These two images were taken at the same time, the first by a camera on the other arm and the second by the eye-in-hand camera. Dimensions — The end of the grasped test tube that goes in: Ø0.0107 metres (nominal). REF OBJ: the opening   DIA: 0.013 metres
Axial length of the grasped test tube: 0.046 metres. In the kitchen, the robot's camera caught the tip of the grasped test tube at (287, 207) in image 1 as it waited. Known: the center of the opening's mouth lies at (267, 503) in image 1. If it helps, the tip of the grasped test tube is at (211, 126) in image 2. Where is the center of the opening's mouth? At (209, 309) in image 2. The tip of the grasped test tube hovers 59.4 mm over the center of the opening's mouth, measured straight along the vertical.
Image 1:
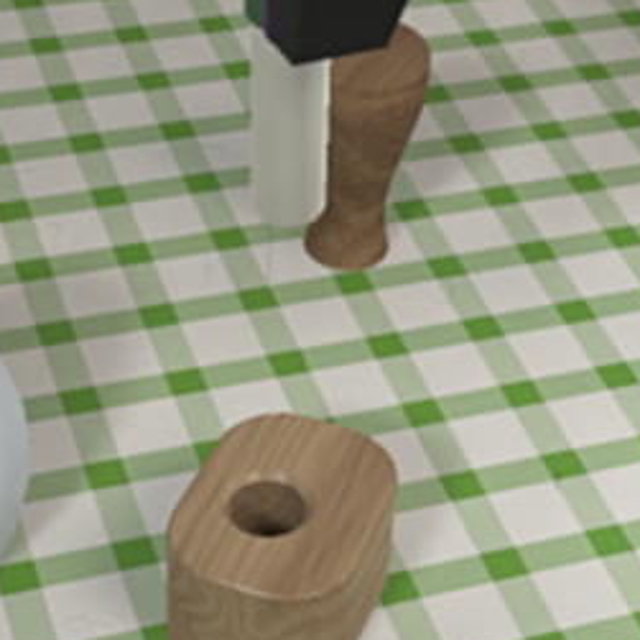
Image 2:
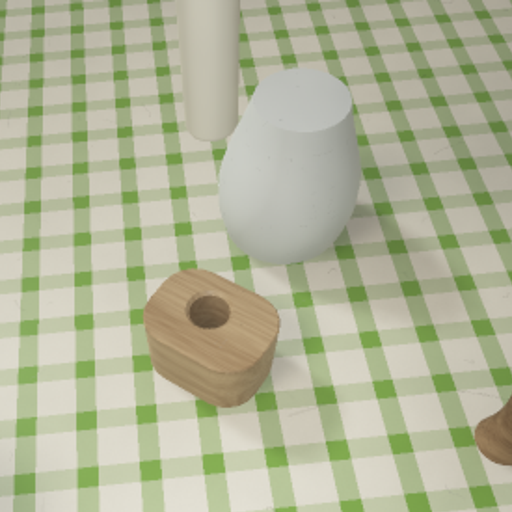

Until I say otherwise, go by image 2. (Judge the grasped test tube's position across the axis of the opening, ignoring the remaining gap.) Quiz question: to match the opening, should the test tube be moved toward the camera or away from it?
Away from it
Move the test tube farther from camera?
Yes
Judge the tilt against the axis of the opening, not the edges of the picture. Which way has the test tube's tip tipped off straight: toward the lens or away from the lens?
Toward the lens, by 2.0°.
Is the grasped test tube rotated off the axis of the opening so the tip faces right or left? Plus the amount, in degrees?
2.2° right
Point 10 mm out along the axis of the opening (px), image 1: (269, 458)
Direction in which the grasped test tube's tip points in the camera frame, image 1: [-0.06, 0.77, 0.64]
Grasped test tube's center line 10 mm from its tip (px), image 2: (209, 72)
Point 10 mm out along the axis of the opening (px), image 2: (209, 287)
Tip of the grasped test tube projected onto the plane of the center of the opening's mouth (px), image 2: (210, 311)
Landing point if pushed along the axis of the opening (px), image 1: (272, 502)
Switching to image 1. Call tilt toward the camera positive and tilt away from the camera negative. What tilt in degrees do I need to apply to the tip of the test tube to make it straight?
+2.6°
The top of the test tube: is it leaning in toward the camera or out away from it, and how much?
In toward the camera, 2.6 degrees
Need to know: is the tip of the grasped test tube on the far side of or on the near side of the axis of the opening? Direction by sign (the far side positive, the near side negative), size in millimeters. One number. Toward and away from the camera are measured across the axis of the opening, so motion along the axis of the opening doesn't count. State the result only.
0
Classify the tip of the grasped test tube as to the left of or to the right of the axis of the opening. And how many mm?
1 mm right
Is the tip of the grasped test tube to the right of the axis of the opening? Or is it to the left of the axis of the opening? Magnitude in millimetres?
1 mm right
